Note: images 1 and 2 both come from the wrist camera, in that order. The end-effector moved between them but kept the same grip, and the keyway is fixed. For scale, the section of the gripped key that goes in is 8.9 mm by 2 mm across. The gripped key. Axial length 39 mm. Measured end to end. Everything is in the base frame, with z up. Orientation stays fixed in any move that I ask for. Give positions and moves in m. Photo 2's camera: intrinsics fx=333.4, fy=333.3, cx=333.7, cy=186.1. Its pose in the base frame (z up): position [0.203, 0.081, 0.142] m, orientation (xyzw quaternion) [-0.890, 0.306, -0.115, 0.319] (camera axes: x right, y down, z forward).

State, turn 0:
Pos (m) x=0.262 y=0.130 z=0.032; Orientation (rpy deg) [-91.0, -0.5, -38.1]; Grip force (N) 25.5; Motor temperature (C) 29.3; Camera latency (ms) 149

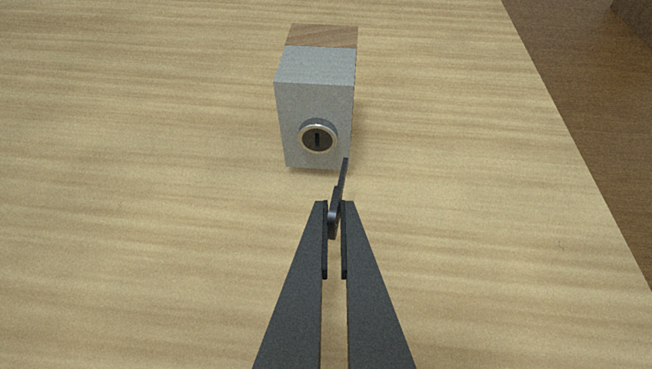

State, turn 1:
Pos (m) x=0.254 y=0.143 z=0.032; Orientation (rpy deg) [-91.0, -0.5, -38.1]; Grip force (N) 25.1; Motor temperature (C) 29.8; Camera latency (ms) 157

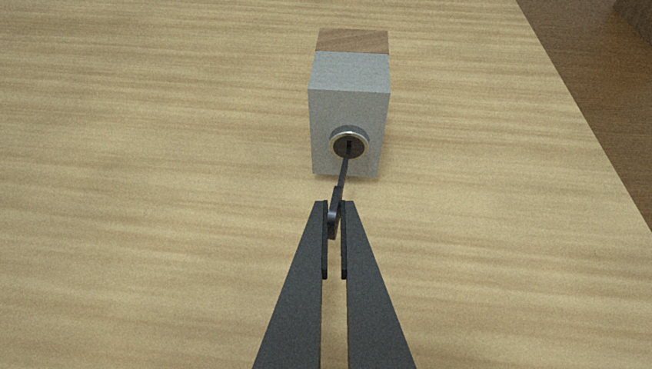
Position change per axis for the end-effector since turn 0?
x=-0.008 y=0.013 z=0.000

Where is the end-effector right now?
x=0.254 y=0.143 z=0.032

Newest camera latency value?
157 ms
